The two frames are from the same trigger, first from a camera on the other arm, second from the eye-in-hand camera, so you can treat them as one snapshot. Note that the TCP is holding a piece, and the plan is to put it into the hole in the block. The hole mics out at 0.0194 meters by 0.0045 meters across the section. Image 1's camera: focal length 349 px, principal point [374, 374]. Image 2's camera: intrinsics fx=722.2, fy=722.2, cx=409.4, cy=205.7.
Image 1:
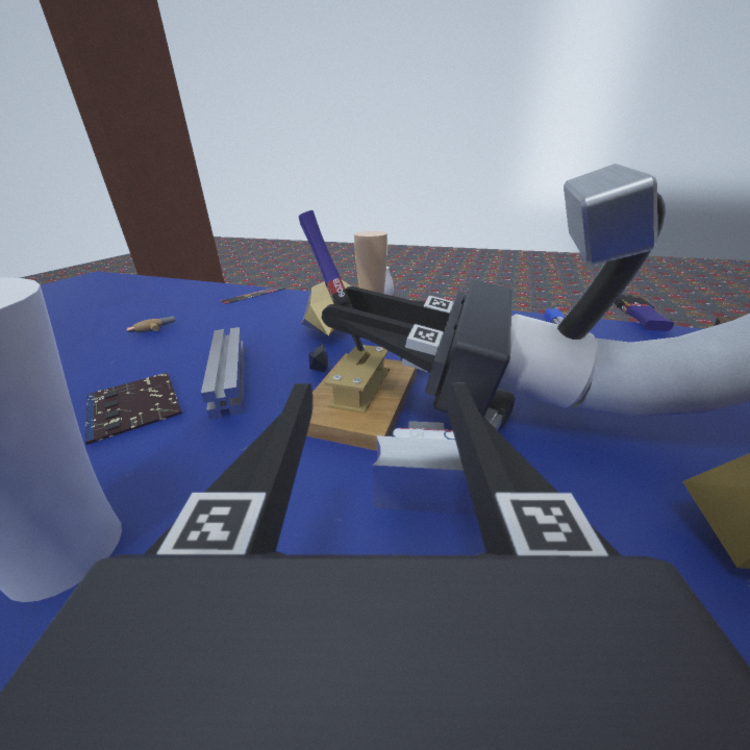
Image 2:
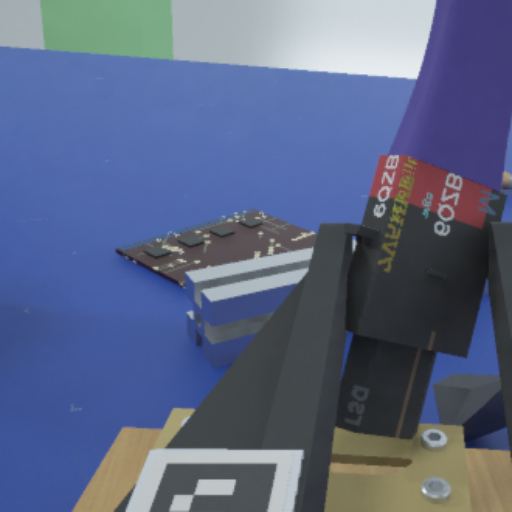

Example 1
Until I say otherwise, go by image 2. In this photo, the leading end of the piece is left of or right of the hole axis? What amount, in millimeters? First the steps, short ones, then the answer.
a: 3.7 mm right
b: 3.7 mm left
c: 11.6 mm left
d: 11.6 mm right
Tip at [378, 433], hole at [354, 464]
Gap along the axis ≈ 3.9 mm
Pushed straight in, it lands at [377, 452]
Its miss has a component of 21.6 px right
Scale that way ≈ 5.9 px/mm
Offset = 21.6 / 5.9 = 3.7 mm
=> a
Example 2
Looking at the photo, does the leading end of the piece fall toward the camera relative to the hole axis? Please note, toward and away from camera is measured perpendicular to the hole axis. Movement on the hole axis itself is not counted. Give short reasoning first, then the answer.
Image 2: tip at [378, 433], hole at [354, 464]
Image 1: tip at [361, 350], hole at [364, 358]
Let g be the gap along the axis, d the offset away from image 2's camera, and s the offset to the right in image 2
s ≈ 3.7 mm
In image 2 it looks 5.0 mm out along the axis: 0.77 g + 0.64 d - 0.01 s = 5.0
In image 1 it looks -1.8 mm across the axis (right is positive): -0.94 d + 0.33 s = -1.8
Solving: g = 3.9 mm, d = 3.2 mm
=> no
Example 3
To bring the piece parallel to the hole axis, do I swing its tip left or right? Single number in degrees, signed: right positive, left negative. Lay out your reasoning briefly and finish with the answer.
Tip at [378, 433]
50 mm back along its center line: [450, 153]
If it were straight, that would be at [397, 149]
The difference has a component of 61.1 px right
At about 6.14 px/mm, that's 61.1 / 6.14 = 10.0 mm
Its tail end leans asin(10.0 / 50) = 12° that way, so its tip points left
=> +12
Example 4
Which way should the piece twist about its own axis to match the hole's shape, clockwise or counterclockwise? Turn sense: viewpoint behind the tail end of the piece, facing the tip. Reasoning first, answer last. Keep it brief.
Across its tip, its midline runs from [336, 428] to [417, 438]
Matched to the hole, that would run from [330, 421] to [426, 445]
So it's rolled about 31° counterclockwise
=> clockwise
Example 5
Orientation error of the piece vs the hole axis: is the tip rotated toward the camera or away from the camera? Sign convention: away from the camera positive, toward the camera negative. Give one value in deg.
-26
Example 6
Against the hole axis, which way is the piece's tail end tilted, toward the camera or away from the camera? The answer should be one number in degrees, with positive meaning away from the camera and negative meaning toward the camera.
+26
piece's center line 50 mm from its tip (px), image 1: [330, 276]
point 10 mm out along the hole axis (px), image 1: [363, 344]
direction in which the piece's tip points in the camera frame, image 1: [0.38, 0.91, 0.17]
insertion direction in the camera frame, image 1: [0.02, 0.86, 0.51]
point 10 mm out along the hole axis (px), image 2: [357, 413]
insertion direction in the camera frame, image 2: [-0.07, 0.94, 0.34]
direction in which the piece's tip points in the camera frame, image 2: [-0.25, 0.96, -0.12]
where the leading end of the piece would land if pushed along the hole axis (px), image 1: [361, 355]
